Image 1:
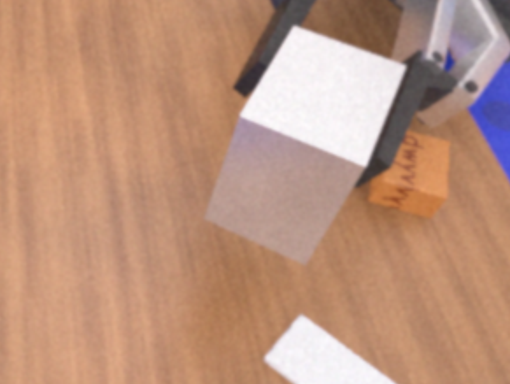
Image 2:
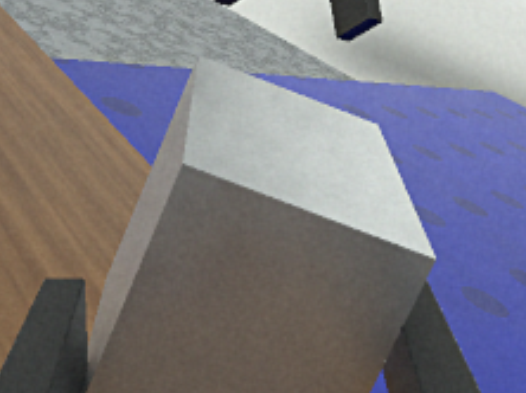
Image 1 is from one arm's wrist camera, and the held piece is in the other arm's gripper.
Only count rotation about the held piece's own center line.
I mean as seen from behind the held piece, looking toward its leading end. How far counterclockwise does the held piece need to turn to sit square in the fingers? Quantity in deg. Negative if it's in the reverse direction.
22
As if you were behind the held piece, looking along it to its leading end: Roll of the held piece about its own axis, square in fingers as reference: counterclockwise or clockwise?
clockwise
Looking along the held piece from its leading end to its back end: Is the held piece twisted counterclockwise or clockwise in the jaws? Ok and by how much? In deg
22° counterclockwise
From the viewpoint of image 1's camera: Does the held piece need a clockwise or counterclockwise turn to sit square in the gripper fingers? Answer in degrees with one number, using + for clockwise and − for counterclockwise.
22
